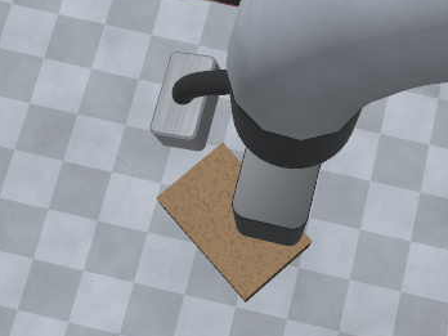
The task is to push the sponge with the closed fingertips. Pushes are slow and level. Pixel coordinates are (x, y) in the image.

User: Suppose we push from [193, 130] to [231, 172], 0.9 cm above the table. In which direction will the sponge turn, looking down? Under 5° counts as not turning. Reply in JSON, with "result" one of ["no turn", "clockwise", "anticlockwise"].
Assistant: {"result": "clockwise"}
